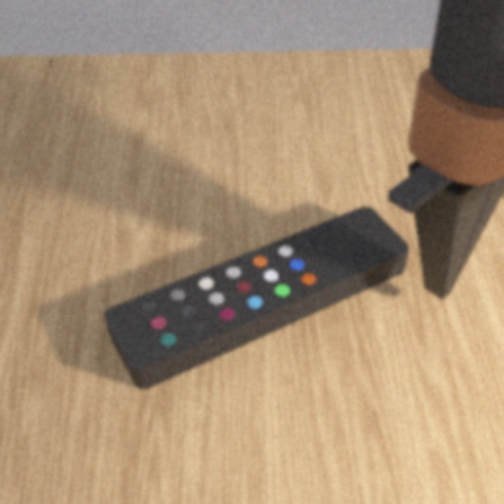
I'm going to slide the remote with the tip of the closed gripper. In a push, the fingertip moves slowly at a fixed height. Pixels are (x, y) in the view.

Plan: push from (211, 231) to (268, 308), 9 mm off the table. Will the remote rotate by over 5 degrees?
Yes.
